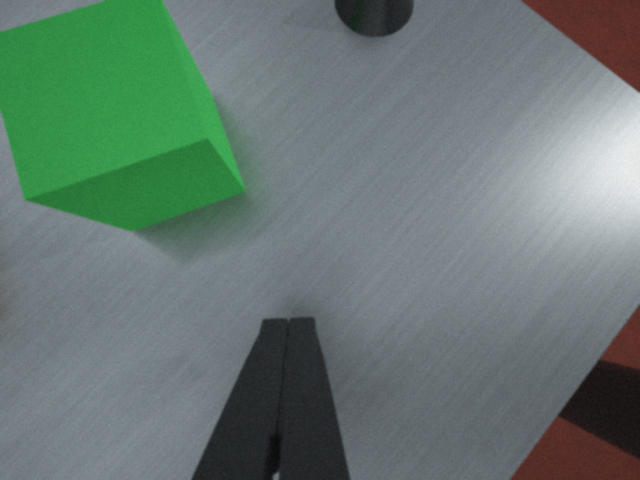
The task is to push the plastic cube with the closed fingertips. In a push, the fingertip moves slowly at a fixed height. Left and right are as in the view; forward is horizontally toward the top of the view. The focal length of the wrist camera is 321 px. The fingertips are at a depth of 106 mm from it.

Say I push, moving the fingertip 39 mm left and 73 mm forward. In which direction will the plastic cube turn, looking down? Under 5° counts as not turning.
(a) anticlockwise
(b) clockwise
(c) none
a

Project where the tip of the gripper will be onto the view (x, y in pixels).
(183, 123)

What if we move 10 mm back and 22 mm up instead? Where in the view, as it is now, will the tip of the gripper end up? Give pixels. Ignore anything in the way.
(283, 383)

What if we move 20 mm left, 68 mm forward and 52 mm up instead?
(171, 16)
